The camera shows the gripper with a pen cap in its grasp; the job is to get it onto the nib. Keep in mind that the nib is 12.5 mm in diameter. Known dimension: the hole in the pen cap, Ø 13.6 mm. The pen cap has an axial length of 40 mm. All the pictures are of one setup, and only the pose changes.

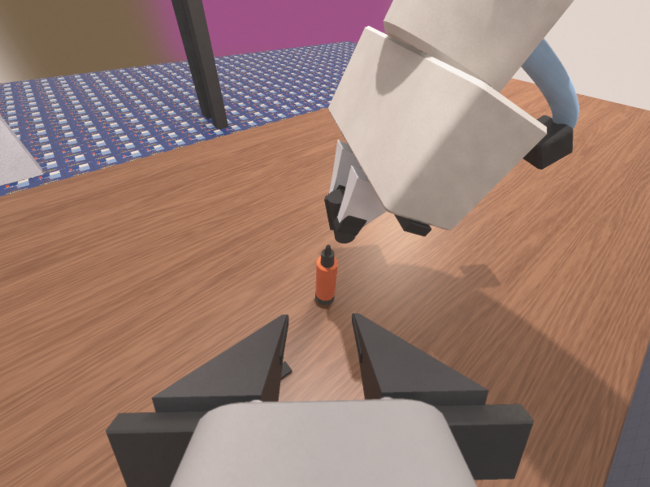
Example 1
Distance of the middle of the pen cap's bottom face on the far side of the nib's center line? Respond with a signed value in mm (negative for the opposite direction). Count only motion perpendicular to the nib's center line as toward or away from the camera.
4

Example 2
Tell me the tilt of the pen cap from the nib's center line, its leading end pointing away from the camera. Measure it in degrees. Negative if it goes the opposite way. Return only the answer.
1

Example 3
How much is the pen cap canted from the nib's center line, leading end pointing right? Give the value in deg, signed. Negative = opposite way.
11

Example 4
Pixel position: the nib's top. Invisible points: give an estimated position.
(328, 246)

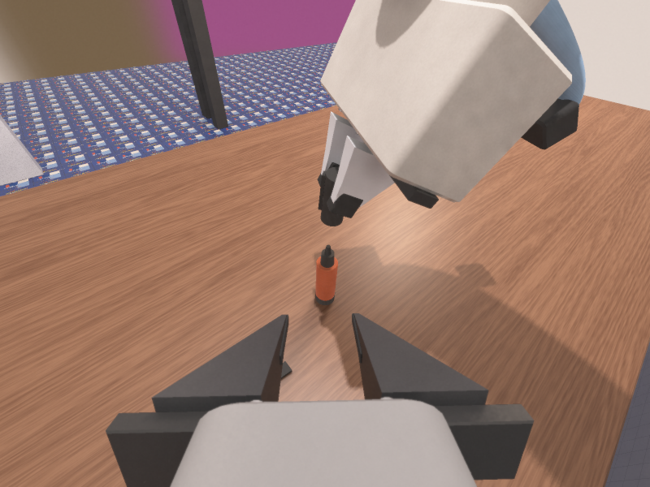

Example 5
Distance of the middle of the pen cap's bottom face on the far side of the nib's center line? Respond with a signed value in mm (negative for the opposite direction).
2

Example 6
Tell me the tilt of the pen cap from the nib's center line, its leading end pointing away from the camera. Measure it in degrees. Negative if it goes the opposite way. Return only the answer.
5

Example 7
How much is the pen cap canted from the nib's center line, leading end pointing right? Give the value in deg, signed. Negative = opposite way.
-4

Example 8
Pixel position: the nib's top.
(328, 246)

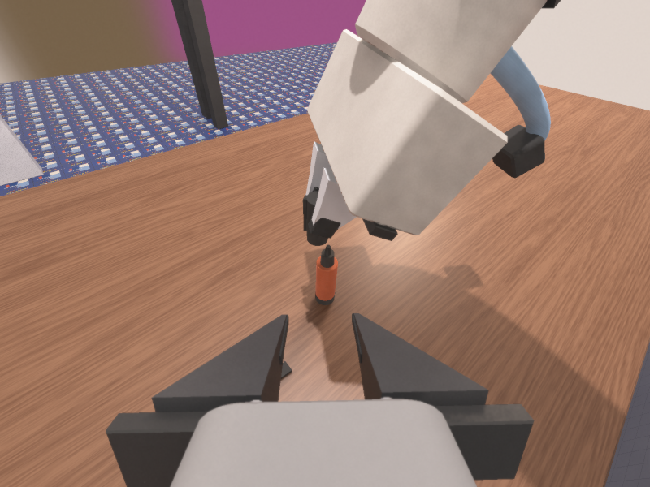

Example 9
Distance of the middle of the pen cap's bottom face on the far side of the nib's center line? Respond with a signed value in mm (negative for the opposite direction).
1

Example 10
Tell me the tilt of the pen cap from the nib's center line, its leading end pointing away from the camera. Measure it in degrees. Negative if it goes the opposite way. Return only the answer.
0

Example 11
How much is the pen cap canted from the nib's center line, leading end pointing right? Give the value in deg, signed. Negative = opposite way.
0

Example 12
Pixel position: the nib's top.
(328, 246)

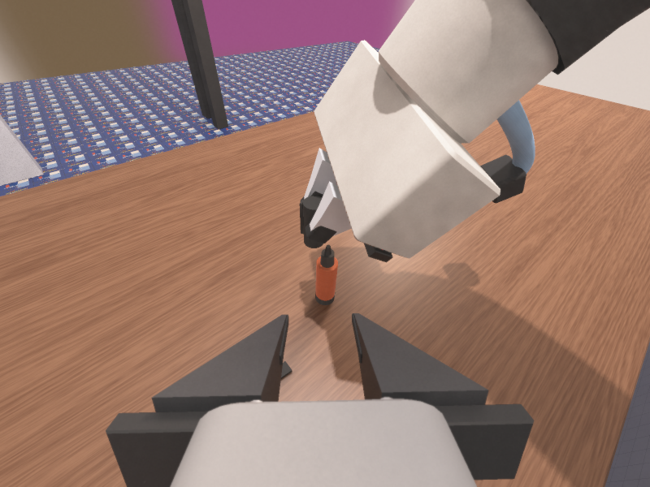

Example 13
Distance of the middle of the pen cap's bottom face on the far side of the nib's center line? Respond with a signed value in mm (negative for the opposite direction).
5

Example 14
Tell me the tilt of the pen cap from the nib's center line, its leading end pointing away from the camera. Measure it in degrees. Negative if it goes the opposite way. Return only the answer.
0

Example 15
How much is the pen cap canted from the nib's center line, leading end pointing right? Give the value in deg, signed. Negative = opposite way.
0

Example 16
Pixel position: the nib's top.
(328, 246)

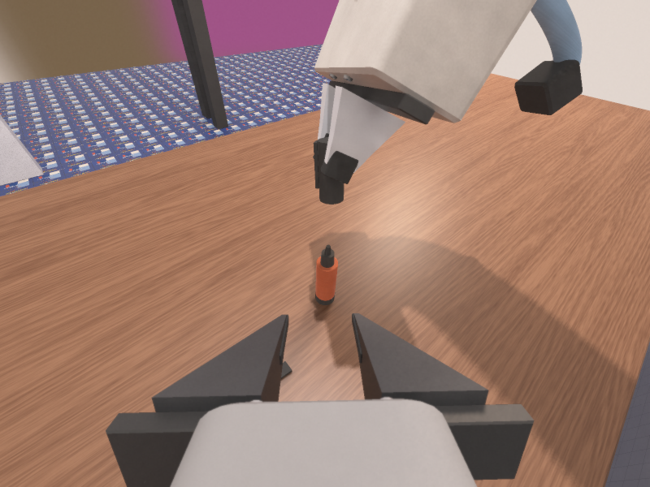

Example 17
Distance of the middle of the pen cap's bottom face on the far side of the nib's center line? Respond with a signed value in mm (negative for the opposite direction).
0

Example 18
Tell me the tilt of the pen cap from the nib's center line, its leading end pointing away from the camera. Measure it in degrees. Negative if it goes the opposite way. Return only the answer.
-12

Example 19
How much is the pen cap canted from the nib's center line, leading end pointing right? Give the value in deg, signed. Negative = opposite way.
4

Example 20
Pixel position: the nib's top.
(328, 246)

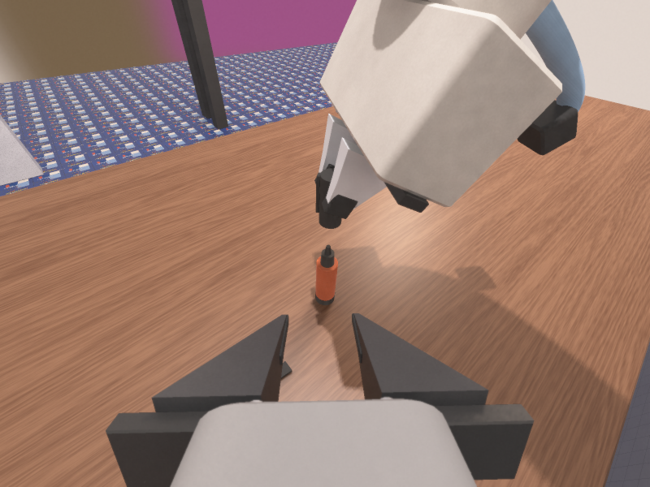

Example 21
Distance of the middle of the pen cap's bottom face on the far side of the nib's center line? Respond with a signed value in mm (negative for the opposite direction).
0

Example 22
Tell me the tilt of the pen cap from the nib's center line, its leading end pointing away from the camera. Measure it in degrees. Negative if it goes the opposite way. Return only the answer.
0

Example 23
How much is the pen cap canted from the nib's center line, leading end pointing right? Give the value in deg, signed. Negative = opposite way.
0

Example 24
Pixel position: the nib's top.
(328, 246)

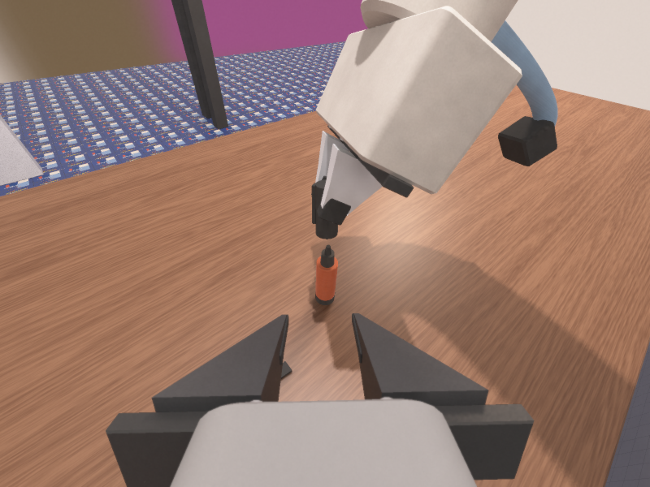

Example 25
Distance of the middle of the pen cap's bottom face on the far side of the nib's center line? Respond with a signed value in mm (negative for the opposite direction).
-4

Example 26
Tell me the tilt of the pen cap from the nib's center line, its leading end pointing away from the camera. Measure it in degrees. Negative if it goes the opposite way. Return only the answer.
-11

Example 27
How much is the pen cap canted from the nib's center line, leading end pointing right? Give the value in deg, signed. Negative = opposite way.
2

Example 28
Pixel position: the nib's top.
(328, 246)

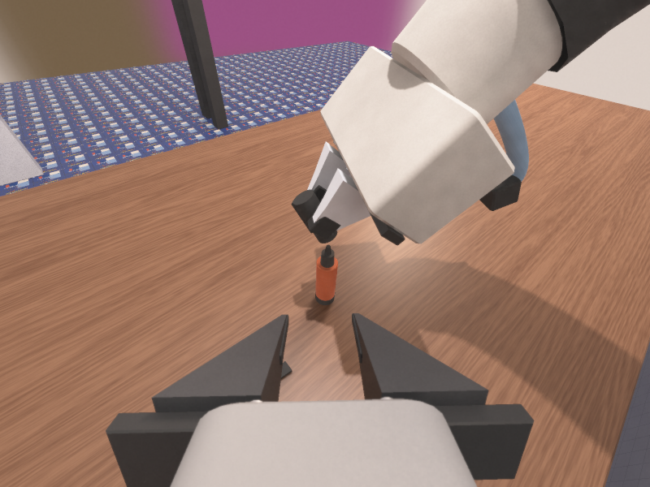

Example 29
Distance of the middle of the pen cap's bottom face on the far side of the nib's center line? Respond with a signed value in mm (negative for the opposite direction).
1

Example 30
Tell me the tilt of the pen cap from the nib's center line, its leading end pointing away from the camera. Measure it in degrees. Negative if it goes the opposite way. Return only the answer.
-4

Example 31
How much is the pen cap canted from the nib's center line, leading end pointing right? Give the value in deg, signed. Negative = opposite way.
29

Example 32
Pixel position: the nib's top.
(328, 246)
